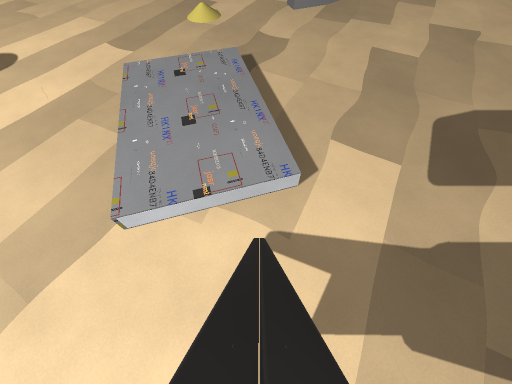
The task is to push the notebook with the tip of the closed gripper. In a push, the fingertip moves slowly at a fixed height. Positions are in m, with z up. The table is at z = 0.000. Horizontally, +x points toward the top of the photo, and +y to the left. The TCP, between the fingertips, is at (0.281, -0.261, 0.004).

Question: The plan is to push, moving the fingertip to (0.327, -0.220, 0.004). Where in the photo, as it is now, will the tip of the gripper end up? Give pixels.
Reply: (187, 166)

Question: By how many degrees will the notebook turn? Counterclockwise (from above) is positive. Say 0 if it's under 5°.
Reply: -9

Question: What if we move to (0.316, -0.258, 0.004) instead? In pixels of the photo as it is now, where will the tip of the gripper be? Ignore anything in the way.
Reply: (252, 180)
